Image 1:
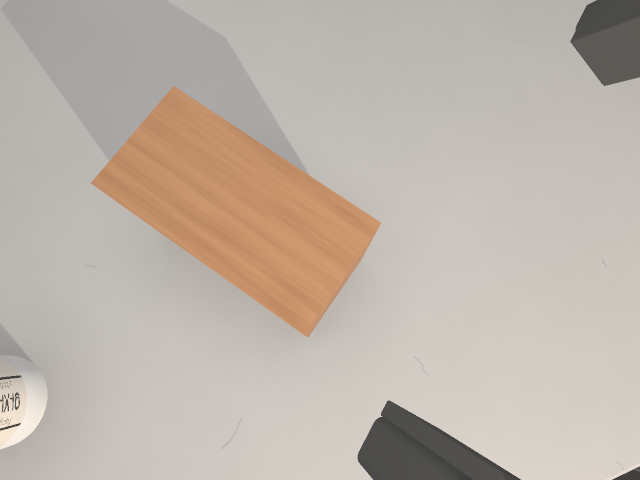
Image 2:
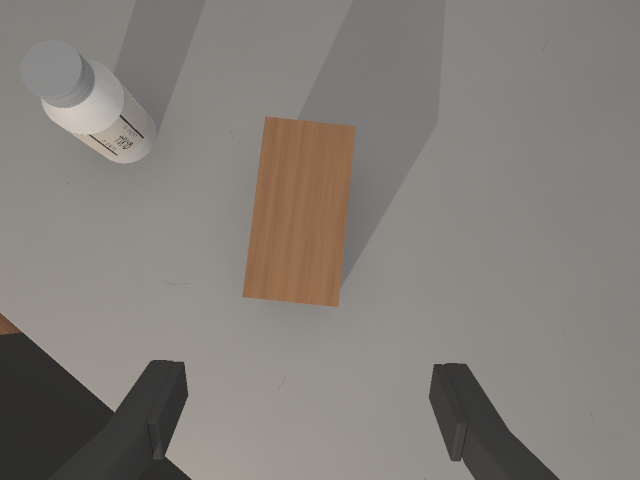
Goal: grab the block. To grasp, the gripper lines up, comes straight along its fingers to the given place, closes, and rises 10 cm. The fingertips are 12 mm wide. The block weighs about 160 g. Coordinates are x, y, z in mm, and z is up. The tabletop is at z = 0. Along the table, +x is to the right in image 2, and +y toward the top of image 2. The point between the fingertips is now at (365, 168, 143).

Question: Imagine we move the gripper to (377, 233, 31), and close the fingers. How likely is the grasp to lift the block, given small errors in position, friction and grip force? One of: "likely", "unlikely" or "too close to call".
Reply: unlikely
